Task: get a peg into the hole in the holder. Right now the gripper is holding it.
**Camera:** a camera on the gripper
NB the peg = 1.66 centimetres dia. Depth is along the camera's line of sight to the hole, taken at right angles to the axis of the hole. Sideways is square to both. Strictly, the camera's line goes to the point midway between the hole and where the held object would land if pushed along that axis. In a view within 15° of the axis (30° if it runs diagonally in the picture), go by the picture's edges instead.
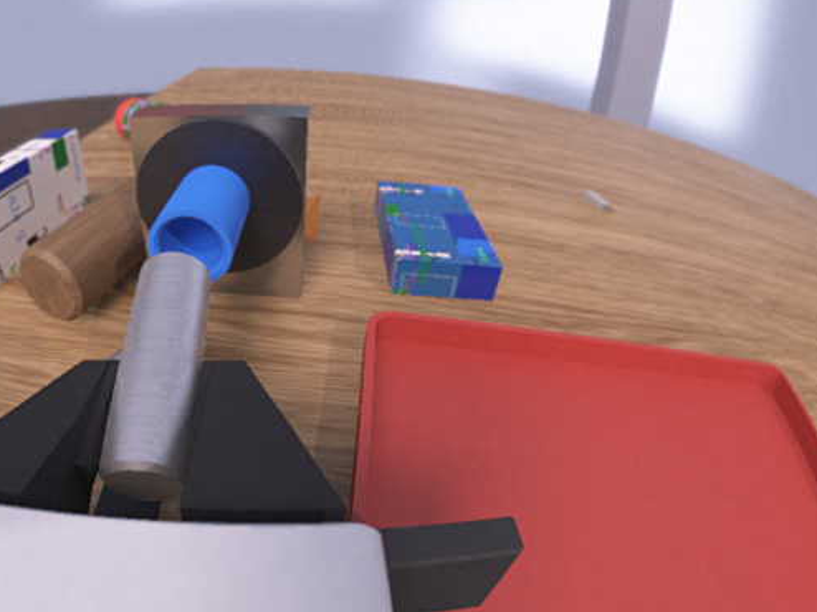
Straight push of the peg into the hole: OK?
Not yet. Swing the peg's tail end 11 degrees left and 6 degrees closer to the camera, pivoting on its tip. Then guide it straight in.
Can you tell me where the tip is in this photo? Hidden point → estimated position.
(176, 275)
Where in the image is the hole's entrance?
(189, 249)
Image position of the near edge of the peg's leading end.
(186, 255)
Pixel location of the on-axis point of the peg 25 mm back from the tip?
(161, 362)
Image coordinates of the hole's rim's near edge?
(201, 223)
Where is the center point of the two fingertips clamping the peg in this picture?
(164, 370)
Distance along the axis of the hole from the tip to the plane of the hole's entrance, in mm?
12.1 mm
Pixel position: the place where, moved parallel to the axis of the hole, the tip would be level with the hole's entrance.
(188, 249)
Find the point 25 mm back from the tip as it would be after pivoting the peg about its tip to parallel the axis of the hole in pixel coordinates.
(143, 347)
